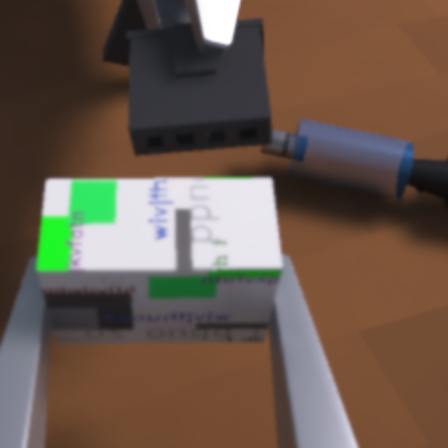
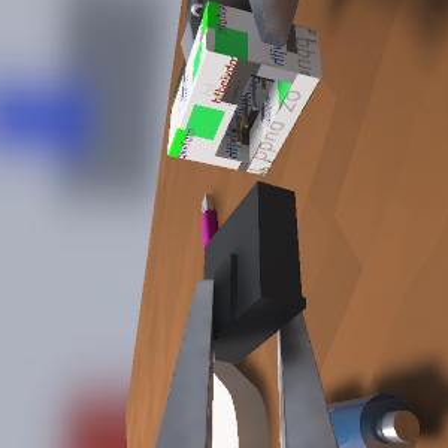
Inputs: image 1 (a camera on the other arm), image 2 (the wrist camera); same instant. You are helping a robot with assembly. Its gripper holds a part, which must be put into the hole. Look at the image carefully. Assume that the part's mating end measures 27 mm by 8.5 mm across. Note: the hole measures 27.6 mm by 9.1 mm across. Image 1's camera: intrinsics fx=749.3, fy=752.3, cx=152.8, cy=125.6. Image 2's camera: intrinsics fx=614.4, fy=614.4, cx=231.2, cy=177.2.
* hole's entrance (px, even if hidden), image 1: (159, 229)
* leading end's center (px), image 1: (201, 138)
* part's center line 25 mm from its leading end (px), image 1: (196, 45)
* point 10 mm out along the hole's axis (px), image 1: (158, 181)
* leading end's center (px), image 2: (247, 219)
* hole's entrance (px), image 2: (250, 122)
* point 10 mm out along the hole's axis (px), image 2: (250, 155)
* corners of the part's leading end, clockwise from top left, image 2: (257, 179), (294, 190), (238, 253), (205, 245)
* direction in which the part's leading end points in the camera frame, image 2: [0.01, -0.78, 0.63]
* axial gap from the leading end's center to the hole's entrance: 21 mm
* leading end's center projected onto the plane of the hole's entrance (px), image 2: (246, 146)
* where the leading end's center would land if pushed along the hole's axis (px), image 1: (206, 234)

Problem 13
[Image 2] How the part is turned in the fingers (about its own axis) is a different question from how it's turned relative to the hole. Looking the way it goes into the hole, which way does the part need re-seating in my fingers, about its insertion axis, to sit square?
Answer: Counterclockwise

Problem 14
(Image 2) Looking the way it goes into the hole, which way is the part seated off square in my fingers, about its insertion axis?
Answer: Clockwise

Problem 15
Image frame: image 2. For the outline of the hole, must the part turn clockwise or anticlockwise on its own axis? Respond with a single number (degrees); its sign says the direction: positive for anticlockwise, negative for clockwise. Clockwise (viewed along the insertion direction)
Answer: +7.3

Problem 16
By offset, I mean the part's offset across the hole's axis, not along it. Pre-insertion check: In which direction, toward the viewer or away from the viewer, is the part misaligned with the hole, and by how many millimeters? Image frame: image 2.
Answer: Away from the viewer, 8 mm
